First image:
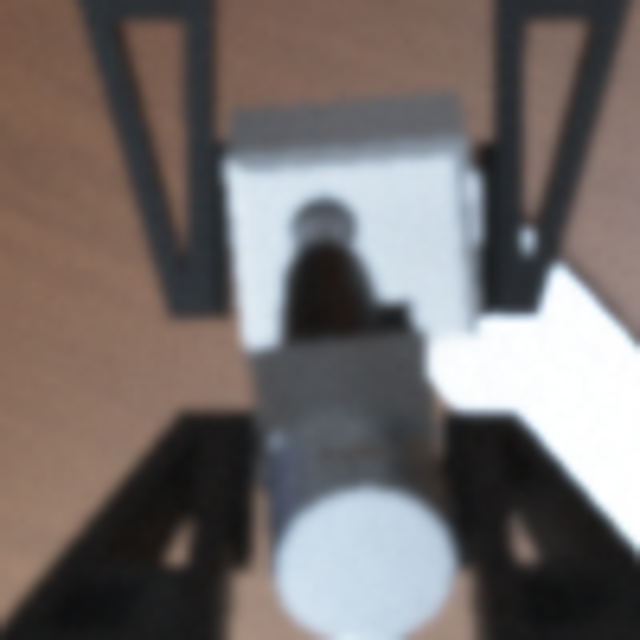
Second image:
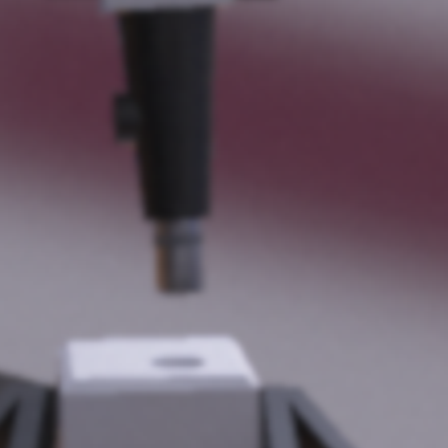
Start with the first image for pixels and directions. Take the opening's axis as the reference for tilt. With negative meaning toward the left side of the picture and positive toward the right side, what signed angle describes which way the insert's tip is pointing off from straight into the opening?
-3°
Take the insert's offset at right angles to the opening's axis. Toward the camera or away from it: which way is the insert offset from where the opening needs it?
Toward
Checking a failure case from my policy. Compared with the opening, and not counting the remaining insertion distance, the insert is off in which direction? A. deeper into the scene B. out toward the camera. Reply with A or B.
B
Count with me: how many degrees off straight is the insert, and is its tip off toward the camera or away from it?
5 degrees, toward the camera.
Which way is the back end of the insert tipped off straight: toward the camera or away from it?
The back end is tipped away from the camera.
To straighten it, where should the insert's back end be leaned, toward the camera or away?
It should be leaned toward the camera.
